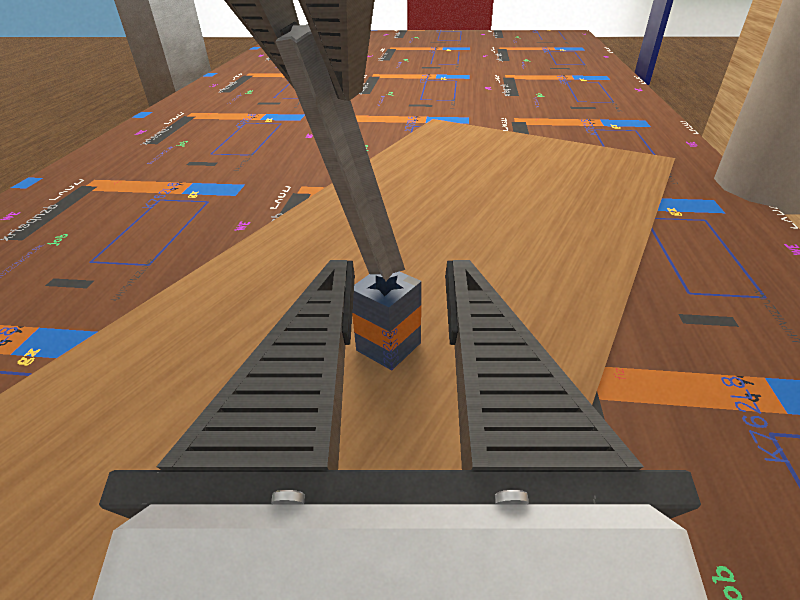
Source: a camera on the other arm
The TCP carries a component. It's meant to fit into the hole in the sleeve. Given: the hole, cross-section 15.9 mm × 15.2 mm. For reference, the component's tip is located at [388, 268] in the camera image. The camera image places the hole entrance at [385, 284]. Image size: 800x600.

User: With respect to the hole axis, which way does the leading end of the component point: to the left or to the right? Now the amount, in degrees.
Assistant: 13° right

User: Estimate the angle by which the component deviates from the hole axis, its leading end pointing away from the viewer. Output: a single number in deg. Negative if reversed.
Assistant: 8
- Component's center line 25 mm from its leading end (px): [371, 221]
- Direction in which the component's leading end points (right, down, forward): [0.24, 0.66, 0.71]
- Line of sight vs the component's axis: 48°
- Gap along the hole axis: 8 mm
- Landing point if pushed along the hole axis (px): [388, 283]
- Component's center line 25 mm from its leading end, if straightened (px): [385, 214]
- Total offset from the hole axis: 1 mm
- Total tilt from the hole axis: 15°
